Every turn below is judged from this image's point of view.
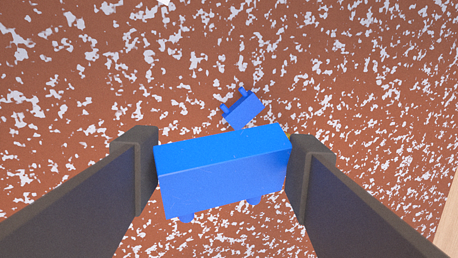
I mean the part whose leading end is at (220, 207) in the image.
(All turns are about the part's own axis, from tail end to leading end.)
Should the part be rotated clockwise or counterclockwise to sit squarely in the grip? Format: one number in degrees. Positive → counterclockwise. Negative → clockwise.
-19.3
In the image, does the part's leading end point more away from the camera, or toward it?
away
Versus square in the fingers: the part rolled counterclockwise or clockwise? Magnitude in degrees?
counterclockwise, 19.3 deg
